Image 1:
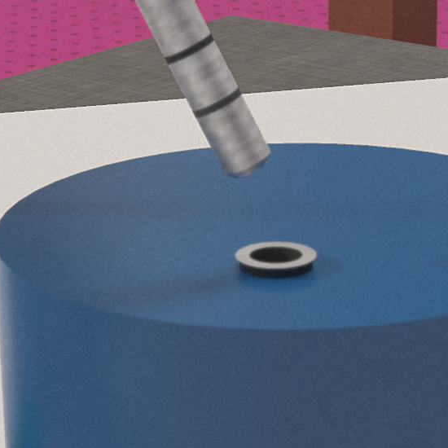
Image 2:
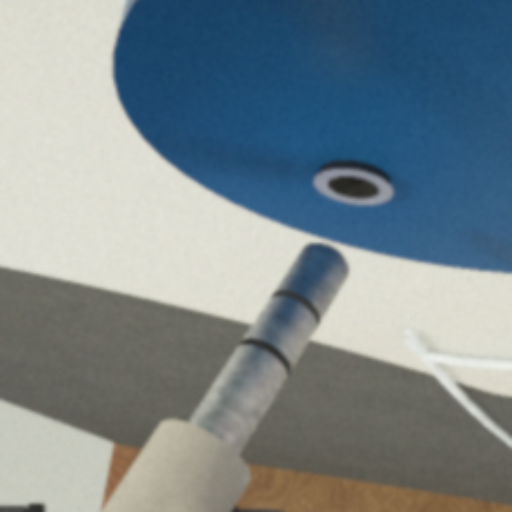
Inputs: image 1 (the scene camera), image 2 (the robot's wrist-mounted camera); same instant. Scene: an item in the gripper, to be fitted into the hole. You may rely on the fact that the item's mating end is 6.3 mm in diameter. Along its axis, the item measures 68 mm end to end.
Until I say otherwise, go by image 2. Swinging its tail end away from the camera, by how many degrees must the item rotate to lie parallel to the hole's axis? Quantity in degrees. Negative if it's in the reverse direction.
19
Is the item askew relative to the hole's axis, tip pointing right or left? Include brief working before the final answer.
Tip at (328,256)
30 mm back along its center line: (204,453)
If it were straight, that would be at (288,504)
The difference has a component of 86.6 px left
At about 9.15 px/mm, that's 86.6 / 9.15 = 9.5 mm
Its tail end leans asin(9.5 / 30) = 18° that way, so its tip points right
Answer: right
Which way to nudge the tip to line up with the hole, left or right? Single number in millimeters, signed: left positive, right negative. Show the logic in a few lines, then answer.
Tip at (328,256), hole at (353,187)
Gap along the axis ≈ 10.9 mm
Pushed straight in, it lands at (340,176)
Its miss has a component of 14.8 px left
Scale that way ≈ 8.04 px/mm
Offset = 14.8 / 8.04 = 1.8 mm
Answer: -1.8
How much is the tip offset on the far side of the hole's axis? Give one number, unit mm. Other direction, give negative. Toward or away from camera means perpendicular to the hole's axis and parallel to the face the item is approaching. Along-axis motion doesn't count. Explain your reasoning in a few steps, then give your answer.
Image 2: tip at (328,256), hole at (353,187)
Image 1: tip at (251,169), hole at (275,255)
Let g be the gap along the axis, d the offset away from image 2's camera, and s the offset to the right in image 2
s ≈ -1.8 mm
In image 2 it looks 8.8 mm out along the axis: 0.9 g + 0.43 d = 8.8
In image 1 it looks 10.7 mm out along the axis: 0.95 g - 0.26 d + 0.19 s = 10.7
Solving: g = 11.0 mm, d = -2.5 mm
Answer: -2.5
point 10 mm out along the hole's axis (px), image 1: (275,178)
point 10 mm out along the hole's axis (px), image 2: (343,259)
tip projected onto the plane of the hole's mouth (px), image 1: (252,252)
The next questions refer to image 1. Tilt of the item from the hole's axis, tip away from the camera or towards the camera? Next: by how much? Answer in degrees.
towards, 5°
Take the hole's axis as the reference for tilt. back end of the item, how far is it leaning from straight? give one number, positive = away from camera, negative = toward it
+5°
